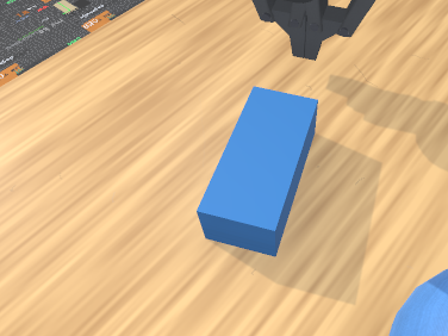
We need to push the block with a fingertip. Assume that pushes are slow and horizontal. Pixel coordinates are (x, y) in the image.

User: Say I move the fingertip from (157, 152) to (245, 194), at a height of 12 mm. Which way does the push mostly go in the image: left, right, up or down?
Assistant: right

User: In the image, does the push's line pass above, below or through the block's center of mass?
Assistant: Below it

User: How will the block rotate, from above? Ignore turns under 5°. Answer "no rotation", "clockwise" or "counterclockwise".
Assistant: counterclockwise
